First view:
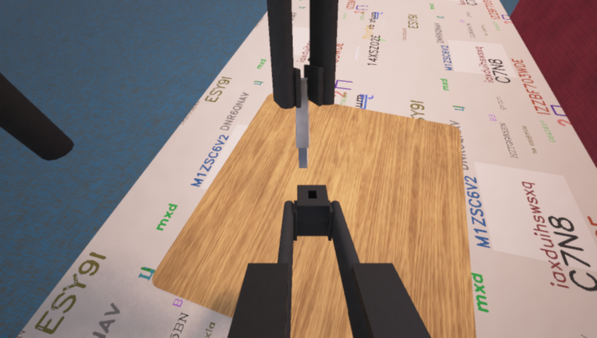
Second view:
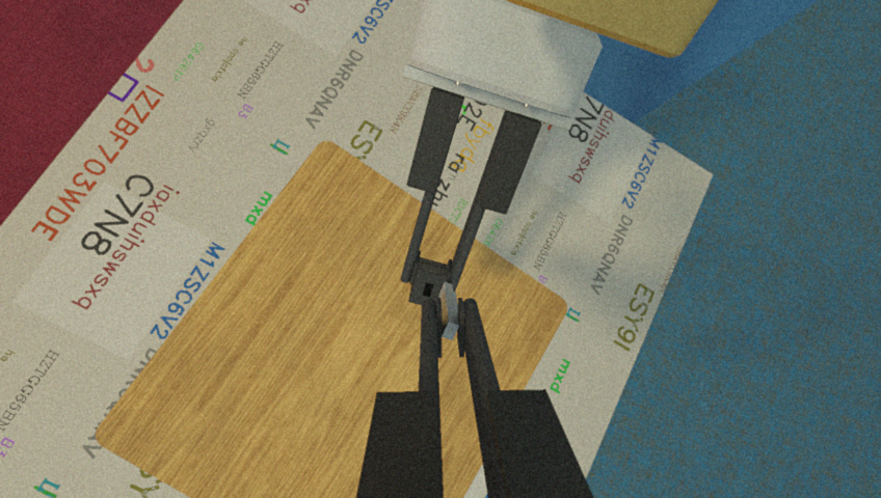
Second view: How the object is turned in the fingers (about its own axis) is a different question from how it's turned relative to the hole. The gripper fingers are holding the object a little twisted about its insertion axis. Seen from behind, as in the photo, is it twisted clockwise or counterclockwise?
Clockwise

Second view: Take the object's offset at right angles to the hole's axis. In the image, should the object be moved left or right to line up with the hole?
Left

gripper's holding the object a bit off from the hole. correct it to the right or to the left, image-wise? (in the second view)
to the left

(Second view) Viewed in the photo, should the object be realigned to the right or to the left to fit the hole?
Left

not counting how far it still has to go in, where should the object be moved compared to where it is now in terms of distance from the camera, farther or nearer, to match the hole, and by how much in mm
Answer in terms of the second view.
farther, 12 mm

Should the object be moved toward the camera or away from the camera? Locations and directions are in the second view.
away from the camera

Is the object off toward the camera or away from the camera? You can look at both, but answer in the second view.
toward the camera

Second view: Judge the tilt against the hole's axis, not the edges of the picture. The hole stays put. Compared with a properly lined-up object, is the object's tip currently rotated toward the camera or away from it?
The tip is rotated 2° toward the camera.

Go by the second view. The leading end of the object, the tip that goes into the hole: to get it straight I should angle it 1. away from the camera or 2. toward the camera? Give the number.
1
